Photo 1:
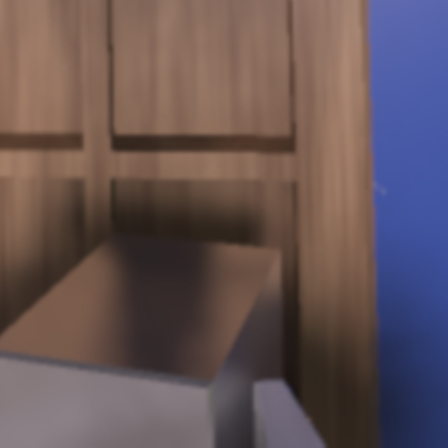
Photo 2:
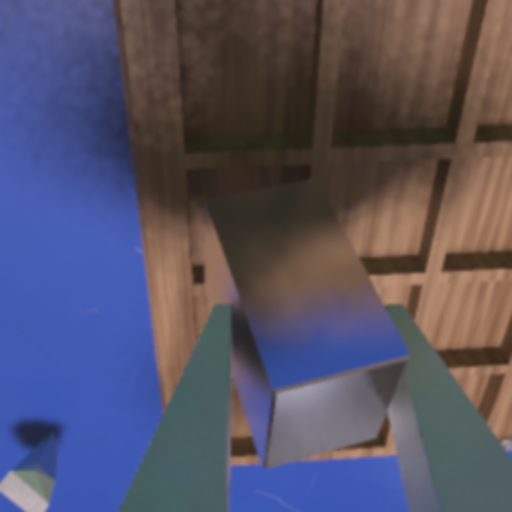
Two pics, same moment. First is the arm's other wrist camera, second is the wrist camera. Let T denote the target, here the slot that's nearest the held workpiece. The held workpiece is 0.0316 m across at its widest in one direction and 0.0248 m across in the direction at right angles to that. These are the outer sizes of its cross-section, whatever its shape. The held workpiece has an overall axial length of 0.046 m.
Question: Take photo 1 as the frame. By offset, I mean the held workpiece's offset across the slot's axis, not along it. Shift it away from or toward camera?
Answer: Toward
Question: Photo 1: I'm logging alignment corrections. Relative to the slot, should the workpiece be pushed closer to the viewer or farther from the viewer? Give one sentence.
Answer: It should be pushed closer to the viewer.
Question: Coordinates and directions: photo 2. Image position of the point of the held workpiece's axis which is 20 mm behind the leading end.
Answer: [286, 306]
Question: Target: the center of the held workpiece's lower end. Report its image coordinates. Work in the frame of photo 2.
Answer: [257, 237]
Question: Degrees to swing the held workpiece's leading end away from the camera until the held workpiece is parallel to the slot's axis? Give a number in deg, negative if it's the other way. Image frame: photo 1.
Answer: -10
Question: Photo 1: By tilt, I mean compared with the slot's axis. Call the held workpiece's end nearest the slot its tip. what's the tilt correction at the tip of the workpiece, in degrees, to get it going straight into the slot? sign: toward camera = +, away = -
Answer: +10°
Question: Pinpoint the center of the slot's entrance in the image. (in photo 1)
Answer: [205, 296]
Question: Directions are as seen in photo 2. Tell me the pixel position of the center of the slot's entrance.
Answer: [248, 228]
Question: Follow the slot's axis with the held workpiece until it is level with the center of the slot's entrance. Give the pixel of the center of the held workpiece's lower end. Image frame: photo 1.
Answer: [197, 325]
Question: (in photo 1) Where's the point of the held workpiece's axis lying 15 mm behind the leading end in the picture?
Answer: [170, 405]
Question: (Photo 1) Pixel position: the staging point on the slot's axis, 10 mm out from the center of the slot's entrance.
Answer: [205, 334]
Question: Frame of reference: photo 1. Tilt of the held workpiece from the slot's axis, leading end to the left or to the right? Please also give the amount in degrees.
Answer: 13 degrees right
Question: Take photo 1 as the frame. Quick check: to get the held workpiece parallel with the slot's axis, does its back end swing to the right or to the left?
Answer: right
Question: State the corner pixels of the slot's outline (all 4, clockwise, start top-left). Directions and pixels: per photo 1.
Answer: [110, 178], [296, 180], [302, 418], [114, 412]
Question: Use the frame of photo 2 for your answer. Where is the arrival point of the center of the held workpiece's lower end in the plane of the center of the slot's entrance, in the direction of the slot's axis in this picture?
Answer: [254, 213]
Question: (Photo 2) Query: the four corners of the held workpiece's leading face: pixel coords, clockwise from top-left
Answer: [205, 199], [313, 178], [300, 268], [207, 288]
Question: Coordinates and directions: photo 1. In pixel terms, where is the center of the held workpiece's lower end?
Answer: [196, 359]
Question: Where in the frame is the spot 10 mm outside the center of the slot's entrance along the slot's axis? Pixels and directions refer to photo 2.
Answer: [251, 255]
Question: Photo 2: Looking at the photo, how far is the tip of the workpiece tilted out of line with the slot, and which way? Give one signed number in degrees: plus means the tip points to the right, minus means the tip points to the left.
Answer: -11°
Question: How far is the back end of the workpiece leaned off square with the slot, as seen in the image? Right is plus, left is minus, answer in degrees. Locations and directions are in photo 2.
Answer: 11°
